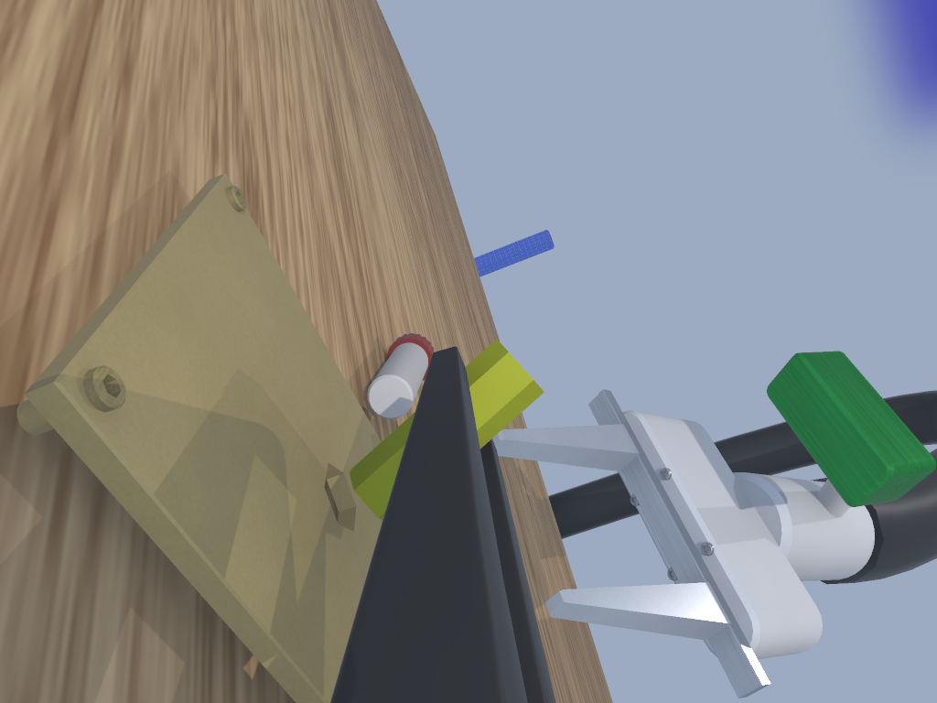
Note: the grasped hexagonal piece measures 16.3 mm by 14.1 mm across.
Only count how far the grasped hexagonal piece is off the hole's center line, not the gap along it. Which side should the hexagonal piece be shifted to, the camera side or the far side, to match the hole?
The far side, 3 mm.
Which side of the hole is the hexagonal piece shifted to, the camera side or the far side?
The camera side, 3 mm.
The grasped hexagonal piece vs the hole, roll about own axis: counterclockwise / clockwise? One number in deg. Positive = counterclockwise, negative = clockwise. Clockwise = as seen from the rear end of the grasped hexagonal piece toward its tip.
0
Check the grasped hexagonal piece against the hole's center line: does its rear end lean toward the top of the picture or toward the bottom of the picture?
Up
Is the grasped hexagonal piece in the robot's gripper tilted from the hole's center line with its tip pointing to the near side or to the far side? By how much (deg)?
1° to the near side
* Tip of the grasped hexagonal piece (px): (372, 497)
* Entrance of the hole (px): (341, 497)
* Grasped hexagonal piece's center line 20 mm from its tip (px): (436, 440)
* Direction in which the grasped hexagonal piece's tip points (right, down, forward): [-0.74, 0.67, 0.04]
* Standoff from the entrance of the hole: 8 mm
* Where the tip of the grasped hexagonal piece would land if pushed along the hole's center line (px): (340, 508)
